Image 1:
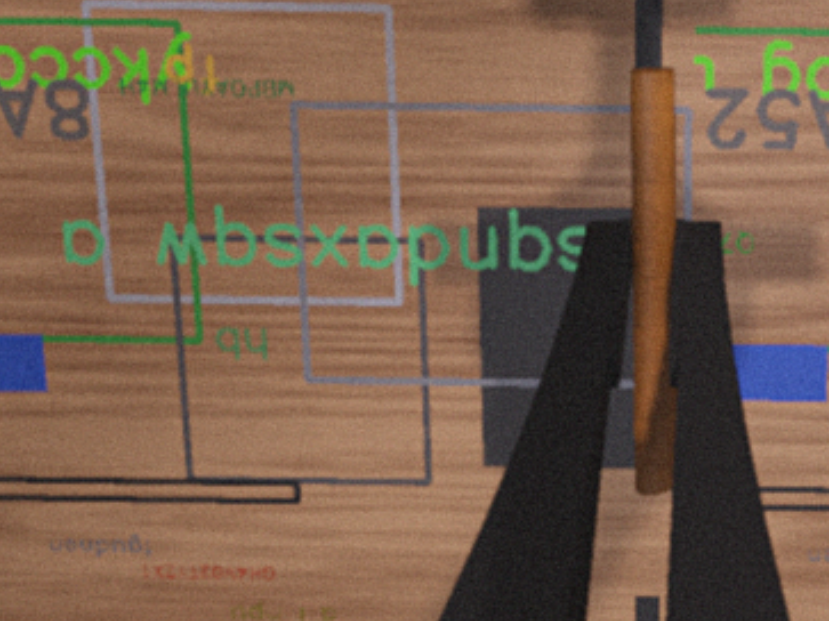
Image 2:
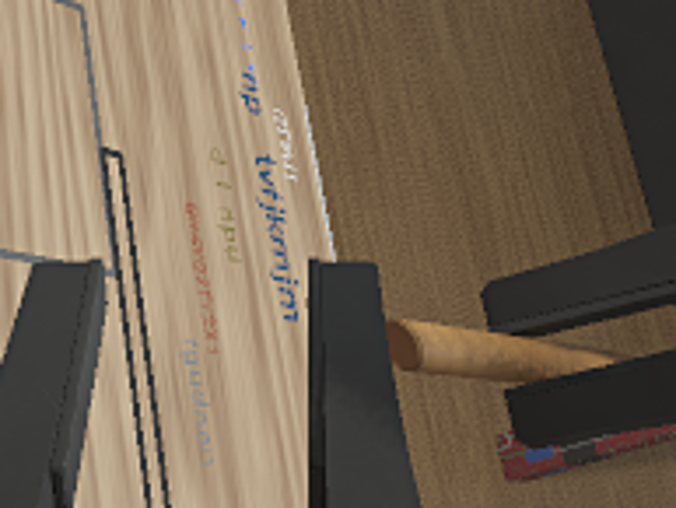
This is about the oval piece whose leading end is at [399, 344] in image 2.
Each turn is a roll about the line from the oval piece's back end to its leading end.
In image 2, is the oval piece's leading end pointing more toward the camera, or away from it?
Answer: Toward
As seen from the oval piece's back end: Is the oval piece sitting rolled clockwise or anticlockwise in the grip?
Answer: Clockwise
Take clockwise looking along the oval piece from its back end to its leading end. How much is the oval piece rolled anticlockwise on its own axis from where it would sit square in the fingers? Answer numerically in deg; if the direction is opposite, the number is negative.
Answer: -29
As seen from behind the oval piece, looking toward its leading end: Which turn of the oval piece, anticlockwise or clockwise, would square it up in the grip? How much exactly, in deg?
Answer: Anticlockwise, 29°
